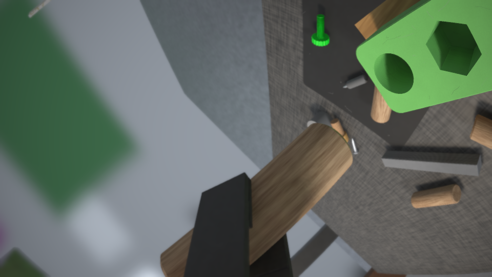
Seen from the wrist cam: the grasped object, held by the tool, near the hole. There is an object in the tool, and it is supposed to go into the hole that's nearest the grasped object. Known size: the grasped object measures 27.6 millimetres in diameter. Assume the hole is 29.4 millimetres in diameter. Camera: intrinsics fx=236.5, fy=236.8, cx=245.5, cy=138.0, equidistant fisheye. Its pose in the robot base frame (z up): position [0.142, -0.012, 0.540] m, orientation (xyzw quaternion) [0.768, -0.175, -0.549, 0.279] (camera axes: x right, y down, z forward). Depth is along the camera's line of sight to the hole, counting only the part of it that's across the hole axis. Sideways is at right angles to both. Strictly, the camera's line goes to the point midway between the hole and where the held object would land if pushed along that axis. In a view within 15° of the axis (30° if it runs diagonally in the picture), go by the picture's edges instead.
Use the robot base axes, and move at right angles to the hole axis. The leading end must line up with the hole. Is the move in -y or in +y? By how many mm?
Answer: -y, 0.4 mm

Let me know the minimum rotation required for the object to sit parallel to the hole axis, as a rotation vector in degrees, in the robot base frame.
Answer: [0, 0, 0]

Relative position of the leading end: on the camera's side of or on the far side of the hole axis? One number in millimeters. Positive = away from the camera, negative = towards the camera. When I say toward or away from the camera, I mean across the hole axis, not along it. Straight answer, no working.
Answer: -0.8

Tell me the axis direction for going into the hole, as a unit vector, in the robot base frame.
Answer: [0.00, 0.00, -1.00]

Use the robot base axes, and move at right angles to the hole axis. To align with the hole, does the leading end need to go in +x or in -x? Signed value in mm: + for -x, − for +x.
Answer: +0.7

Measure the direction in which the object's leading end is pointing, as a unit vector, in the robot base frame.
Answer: [0.00, 0.00, -1.00]

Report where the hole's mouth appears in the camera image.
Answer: [393, 74]

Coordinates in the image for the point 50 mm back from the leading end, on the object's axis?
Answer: [255, 217]

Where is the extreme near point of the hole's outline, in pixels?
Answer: [404, 60]

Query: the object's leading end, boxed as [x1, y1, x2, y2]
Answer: [313, 123, 351, 161]

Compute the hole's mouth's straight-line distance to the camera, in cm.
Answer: 16.2 cm

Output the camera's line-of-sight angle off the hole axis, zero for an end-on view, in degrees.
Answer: 39°

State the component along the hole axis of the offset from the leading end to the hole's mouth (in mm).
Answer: 69.7 mm

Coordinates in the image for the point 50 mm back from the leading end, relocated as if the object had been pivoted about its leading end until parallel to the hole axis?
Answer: [255, 217]

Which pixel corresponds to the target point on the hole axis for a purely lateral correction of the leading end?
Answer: [331, 144]

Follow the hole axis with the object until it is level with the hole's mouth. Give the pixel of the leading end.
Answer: [393, 73]
